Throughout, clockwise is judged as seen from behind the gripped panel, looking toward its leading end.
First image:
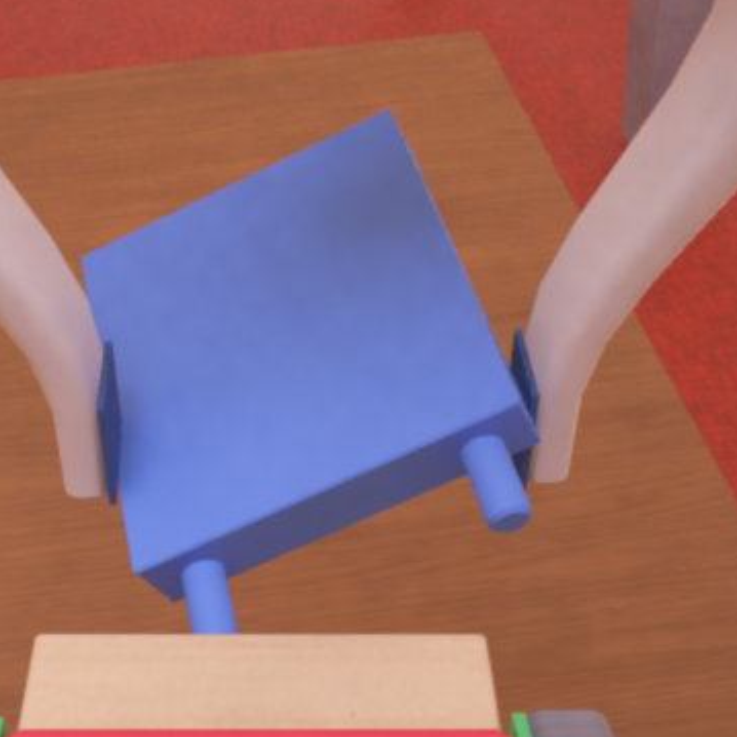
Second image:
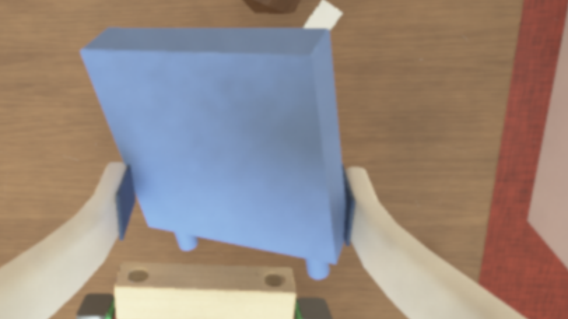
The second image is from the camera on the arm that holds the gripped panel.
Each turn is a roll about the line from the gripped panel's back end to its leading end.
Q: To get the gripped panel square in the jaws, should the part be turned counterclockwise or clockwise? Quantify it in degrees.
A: counterclockwise, 23°
